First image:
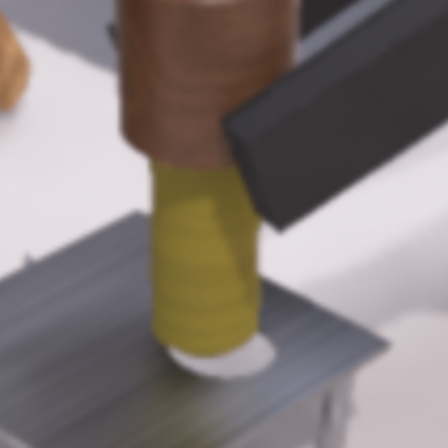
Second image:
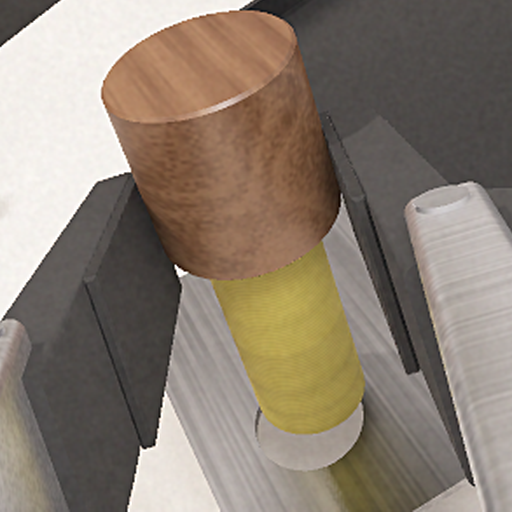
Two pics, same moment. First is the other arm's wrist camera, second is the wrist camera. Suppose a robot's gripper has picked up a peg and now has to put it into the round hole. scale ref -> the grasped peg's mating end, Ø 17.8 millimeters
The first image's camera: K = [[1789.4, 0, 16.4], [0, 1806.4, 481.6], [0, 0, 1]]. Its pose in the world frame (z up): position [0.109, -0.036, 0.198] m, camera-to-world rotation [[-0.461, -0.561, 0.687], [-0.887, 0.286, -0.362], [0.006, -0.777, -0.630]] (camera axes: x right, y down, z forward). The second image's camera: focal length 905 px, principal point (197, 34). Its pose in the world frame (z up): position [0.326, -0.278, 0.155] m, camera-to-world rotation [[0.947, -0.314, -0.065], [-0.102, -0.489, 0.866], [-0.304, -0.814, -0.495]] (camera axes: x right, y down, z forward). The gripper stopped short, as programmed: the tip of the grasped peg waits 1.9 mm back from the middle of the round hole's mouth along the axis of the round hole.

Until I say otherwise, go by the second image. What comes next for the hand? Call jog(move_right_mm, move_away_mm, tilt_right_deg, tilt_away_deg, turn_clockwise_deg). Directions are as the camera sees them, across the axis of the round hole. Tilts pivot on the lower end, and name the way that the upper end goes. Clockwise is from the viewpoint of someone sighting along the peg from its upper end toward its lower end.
jog(-2.2, -2.2, -1, -4, 0)
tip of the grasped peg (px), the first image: (204, 333)
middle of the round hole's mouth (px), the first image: (222, 345)
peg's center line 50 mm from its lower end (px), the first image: (205, 59)
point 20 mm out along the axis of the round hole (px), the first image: (232, 242)
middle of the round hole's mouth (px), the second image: (308, 418)
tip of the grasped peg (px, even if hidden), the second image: (313, 395)
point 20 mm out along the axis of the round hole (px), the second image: (276, 339)
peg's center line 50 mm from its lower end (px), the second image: (229, 154)
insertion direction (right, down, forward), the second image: [0.30, 0.81, 0.50]
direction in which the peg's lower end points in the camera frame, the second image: [0.29, 0.85, 0.43]
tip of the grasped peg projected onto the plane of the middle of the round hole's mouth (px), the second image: (316, 402)
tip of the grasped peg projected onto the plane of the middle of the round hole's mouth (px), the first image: (204, 343)
